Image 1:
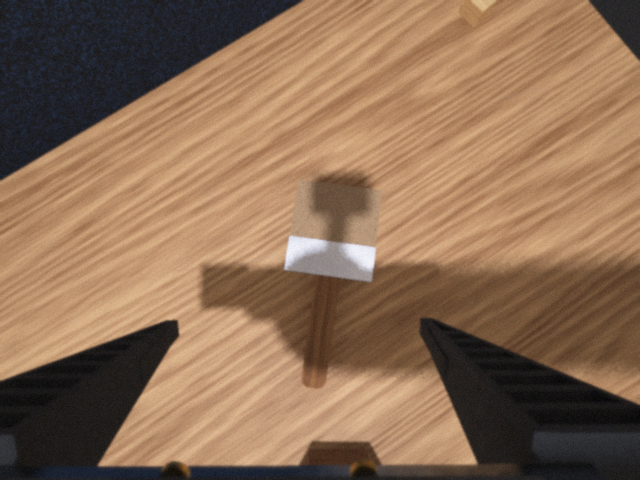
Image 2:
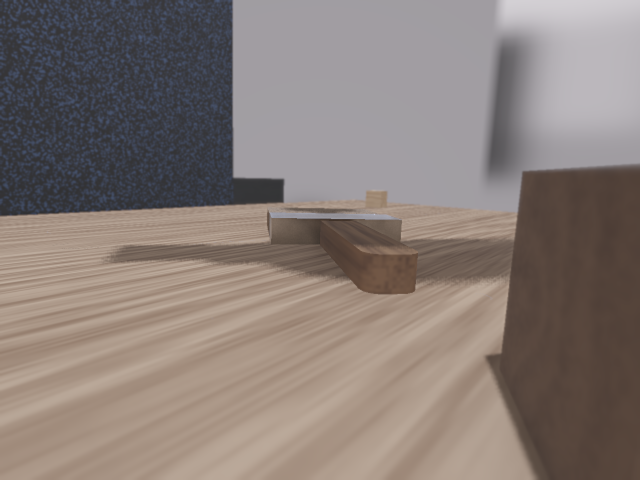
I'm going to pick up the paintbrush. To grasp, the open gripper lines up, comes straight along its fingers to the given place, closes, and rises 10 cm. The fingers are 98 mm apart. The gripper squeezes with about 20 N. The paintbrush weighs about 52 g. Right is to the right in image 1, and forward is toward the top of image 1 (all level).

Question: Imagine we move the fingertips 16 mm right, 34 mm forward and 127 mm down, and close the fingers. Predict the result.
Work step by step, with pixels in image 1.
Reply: Open fingertips: [267, 266] and [396, 264]
Their height above the table: 10 mm
Way in: clear.
The fingers overlap it by 5 mm from their tips.
Width at the pads: 66 mm
Once gripped, the pads press on it head-on.
Weight: about 52 g
Center of mass: [329, 260]
The pads can hold that.
Answer: It's held firmly, and lifts cleanly.
